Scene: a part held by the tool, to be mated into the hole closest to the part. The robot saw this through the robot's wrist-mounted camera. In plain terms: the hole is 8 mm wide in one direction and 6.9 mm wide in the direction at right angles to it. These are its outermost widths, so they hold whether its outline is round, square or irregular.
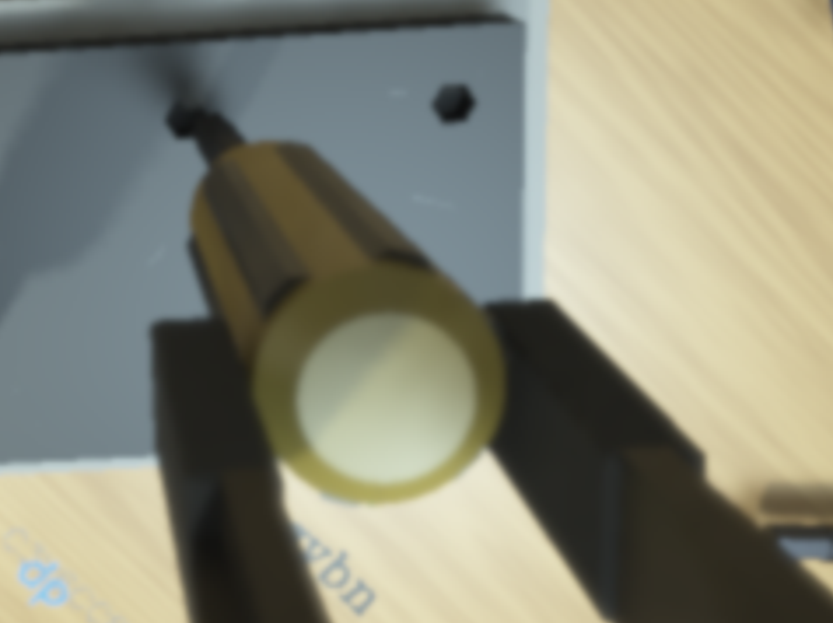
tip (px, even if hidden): (211, 131)
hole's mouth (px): (186, 119)
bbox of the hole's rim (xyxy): [164, 99, 208, 139]
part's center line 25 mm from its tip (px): (225, 152)
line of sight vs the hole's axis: 13°
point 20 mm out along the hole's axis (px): (198, 144)
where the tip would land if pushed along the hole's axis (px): (211, 130)
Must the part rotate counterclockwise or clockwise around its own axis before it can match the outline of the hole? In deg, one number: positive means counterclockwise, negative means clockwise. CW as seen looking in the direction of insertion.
-6
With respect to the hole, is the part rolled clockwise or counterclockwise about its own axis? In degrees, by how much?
6° counterclockwise
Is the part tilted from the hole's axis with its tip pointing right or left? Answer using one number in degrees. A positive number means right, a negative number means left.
1
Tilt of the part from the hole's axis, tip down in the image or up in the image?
down
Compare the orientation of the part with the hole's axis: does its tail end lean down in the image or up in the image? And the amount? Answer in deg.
4° up
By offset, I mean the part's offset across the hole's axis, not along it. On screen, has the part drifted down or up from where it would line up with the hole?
Down
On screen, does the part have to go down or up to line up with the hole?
Up
